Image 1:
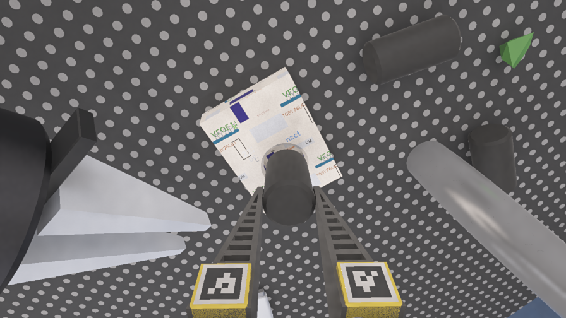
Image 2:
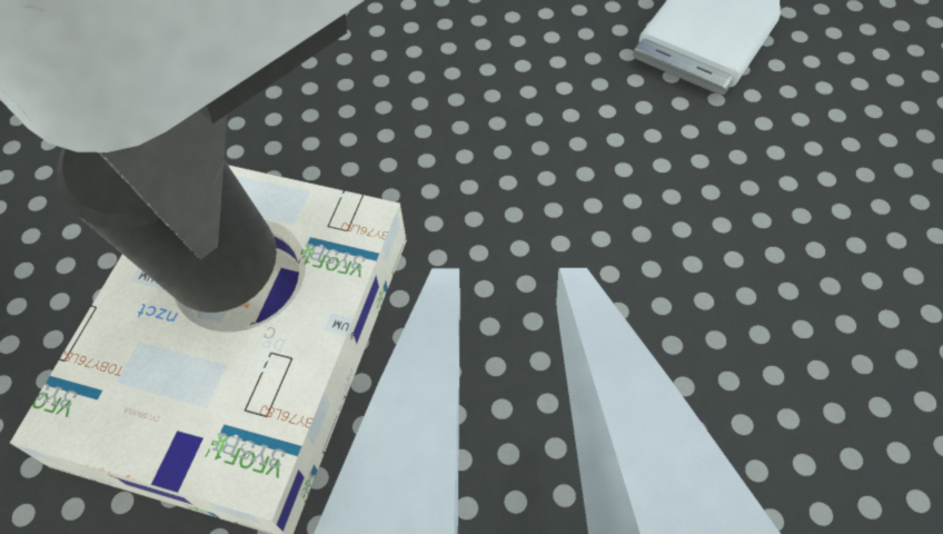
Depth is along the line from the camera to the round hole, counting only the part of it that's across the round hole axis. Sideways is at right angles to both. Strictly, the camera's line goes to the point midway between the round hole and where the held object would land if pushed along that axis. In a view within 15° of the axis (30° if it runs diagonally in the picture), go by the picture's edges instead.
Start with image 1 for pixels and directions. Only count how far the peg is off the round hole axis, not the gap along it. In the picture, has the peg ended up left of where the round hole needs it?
No
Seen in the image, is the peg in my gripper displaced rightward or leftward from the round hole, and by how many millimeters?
Rightward, 0.7 mm
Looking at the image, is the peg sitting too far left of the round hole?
No
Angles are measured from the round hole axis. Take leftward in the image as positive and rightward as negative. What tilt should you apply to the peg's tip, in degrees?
4°
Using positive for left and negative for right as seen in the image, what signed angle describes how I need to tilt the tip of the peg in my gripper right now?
4°
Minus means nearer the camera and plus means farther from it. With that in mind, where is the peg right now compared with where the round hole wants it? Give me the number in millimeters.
-2.1 mm
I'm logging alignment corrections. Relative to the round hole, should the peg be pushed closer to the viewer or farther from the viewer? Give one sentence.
It should be pushed farther from the viewer.
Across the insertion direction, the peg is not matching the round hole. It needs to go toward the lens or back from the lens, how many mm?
Back from the lens, 2.1 mm.
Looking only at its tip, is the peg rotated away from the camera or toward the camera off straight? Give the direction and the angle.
Away from the camera, 9°
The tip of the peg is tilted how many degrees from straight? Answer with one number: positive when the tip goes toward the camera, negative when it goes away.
-9°
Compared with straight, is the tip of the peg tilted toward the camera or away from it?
The tip is tilted 9° away from the camera.
